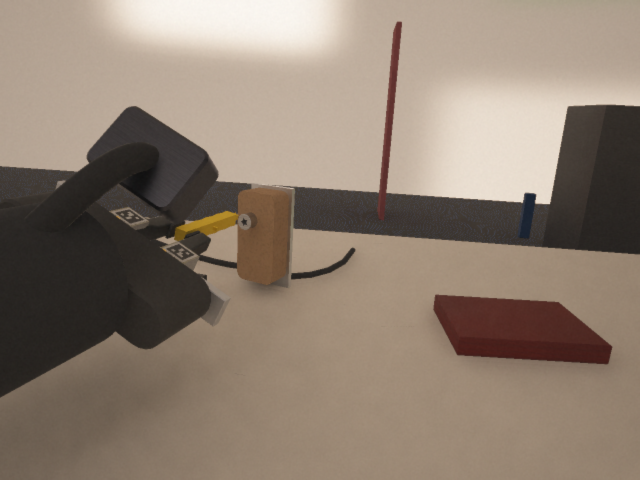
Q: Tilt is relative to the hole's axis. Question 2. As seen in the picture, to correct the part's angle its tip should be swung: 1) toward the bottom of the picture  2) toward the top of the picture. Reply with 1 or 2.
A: 1
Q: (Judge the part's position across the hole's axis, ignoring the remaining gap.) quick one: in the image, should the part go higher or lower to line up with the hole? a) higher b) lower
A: b
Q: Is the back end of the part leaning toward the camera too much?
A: Yes
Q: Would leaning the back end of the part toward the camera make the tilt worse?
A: Yes
